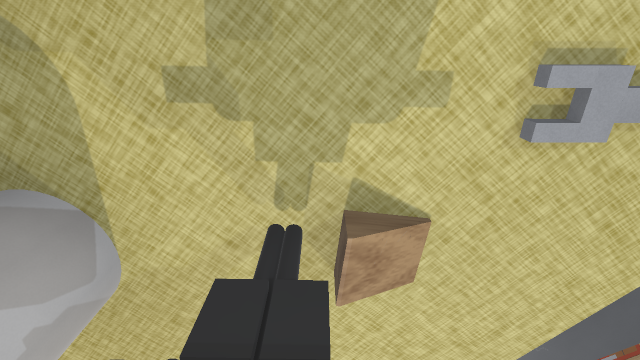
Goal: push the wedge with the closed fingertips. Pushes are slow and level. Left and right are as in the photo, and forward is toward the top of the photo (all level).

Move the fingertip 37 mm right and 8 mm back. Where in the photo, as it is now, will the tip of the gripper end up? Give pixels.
[362, 247]

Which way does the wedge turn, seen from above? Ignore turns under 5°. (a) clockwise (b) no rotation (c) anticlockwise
a

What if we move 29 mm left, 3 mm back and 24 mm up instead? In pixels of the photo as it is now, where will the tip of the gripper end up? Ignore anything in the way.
[207, 272]

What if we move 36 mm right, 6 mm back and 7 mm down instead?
[360, 233]

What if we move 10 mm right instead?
[307, 232]
